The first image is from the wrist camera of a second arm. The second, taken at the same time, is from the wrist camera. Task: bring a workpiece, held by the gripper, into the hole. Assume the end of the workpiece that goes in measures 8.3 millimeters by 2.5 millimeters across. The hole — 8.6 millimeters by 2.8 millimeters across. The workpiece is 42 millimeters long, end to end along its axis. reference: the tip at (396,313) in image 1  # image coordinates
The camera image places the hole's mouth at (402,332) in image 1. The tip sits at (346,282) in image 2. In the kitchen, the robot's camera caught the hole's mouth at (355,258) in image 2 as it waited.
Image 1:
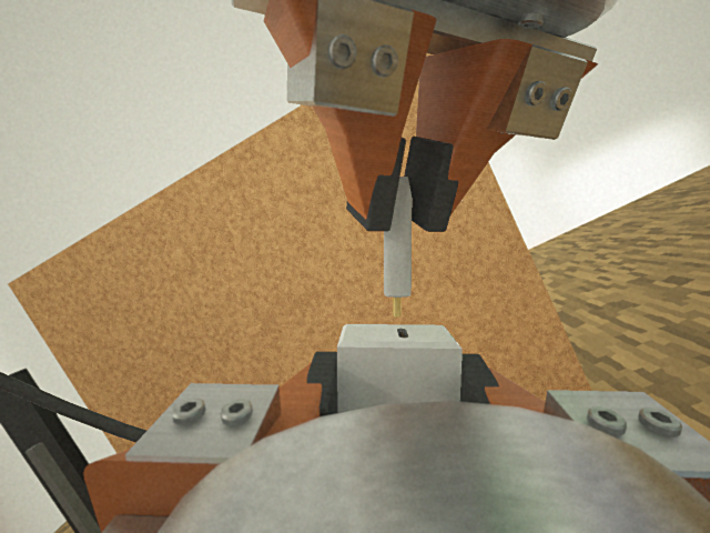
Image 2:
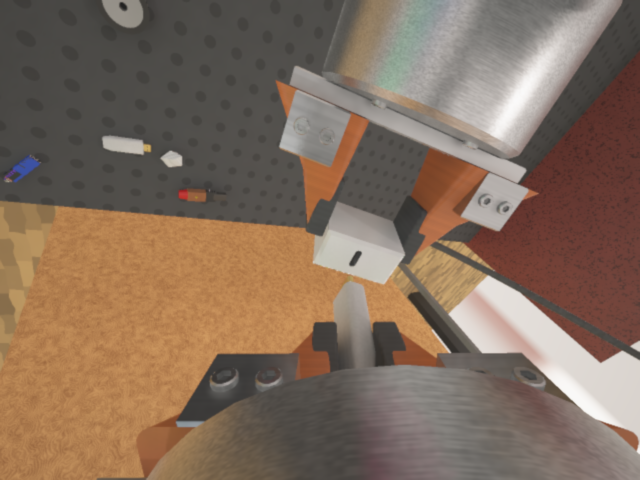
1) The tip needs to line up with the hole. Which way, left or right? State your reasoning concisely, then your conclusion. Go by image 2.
Tip at (346,282), hole at (355,258)
Gap along the axis ≈ 2.8 mm
Pushed straight in, it lands at (346,277)
Its miss has a component of 10.9 px left
Scale that way ≈ 2.46 px/mm
Offset = 10.9 / 2.46 = 4.4 mm
=> Right

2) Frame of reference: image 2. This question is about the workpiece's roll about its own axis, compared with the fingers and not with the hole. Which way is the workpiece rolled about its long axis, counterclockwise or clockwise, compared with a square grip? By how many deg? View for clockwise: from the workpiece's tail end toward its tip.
25° clockwise

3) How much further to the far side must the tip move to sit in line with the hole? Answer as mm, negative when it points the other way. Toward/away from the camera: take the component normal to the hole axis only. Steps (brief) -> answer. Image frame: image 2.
Image 2: tip at (346,282), hole at (355,258)
Image 1: tip at (396,313), hole at (402,332)
Let g be the gap along the axis, d the offset away from image 2's camera, and s the offset to the right in image 2
s ≈ -4.5 mm
In image 2 it looks 9.1 mm out along the axis: 0.63 g + 0.77 d + 0.02 s = 9.1
In image 1 it looks 5.9 mm out along the axis: 0.95 g + 0.26 d - 0.18 s = 5.9
Solving: g = 2.7 mm, d = 9.7 mm
=> -9.7

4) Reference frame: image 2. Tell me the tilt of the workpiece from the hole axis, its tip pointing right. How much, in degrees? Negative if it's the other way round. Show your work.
Tip at (346,282)
30 mm back along its center line: (354,347)
If it were straight, that would be at (352,347)
The difference has a component of 2.1 px right
At about 3.12 px/mm, that's 2.1 / 3.12 = 0.7 mm
Its tail end leans asin(0.7 / 30) = 1° that way, so its tip points left
=> -1

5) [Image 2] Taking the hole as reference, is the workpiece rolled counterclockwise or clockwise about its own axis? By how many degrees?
2° clockwise

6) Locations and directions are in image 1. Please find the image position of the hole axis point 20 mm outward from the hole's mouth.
(403,263)

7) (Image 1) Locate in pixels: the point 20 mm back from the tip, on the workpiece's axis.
(396,251)

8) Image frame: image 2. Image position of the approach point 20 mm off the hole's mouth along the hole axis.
(360,296)

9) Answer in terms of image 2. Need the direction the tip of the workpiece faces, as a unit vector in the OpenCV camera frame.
[-0.01, -0.58, 0.82]

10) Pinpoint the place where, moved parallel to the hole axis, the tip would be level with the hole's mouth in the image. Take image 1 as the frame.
(396,322)
